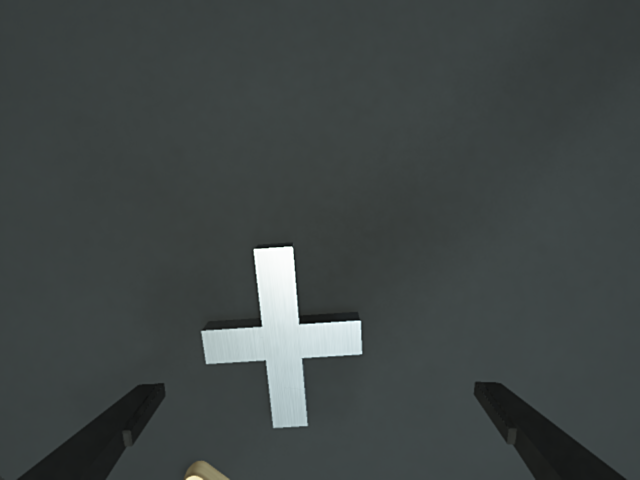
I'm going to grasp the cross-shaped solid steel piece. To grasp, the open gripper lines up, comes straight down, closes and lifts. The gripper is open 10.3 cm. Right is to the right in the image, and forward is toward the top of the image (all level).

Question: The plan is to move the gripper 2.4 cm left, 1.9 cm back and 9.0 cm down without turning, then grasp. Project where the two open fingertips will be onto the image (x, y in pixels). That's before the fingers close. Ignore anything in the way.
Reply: [192, 323] and [365, 322]

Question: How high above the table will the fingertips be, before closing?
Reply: 0.6 cm

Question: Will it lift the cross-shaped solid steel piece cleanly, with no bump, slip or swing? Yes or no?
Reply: Yes

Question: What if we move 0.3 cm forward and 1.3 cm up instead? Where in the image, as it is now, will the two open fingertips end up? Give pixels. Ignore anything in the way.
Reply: [146, 405] and [492, 403]

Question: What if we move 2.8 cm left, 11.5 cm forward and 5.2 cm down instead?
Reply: [124, 60] and [375, 59]
